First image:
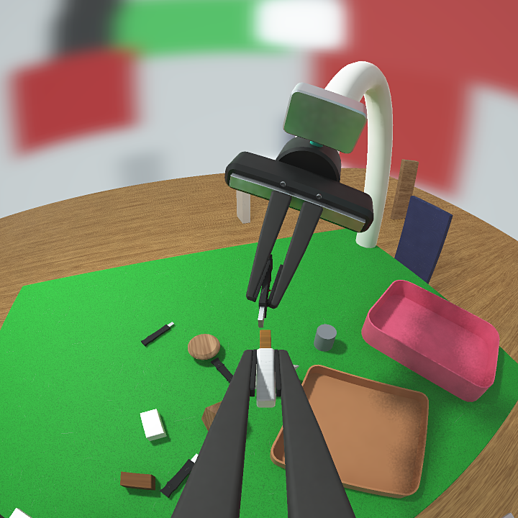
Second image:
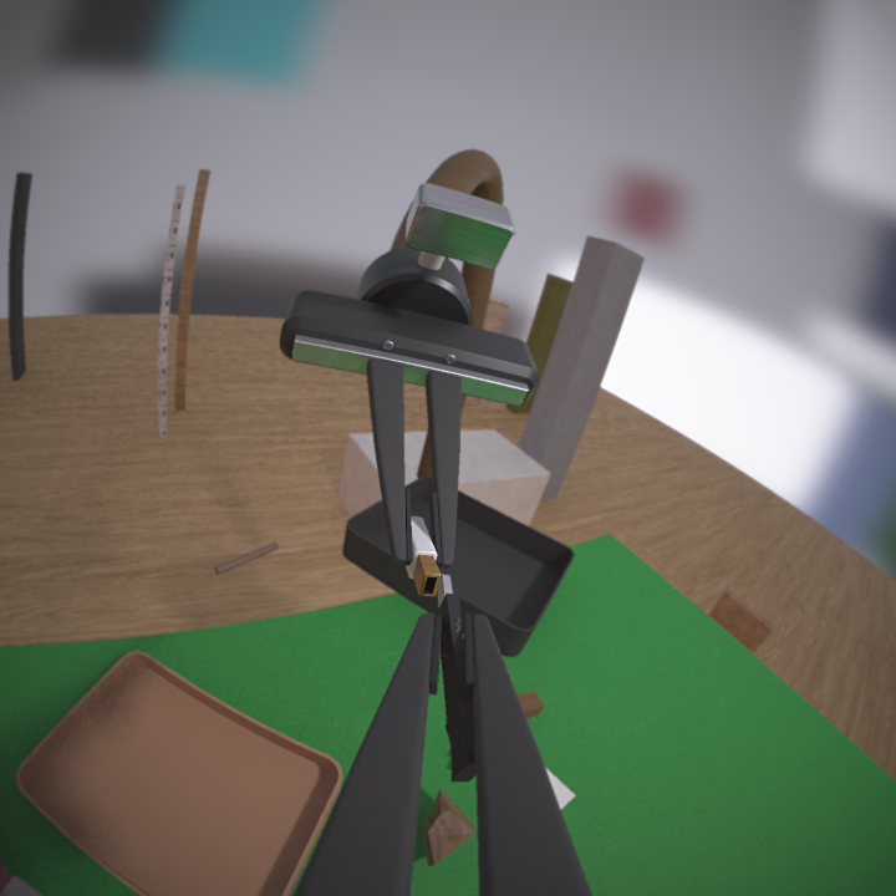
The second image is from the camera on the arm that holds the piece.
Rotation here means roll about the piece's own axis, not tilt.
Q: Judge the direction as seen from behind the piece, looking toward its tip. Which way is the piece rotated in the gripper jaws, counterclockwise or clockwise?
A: clockwise
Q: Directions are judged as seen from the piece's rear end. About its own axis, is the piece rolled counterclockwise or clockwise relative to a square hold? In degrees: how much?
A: clockwise, 18 degrees
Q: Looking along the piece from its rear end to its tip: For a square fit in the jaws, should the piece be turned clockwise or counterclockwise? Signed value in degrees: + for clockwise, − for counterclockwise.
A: -18
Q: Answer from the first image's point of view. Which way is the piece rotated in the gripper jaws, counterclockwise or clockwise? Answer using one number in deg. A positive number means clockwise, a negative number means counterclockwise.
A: -18
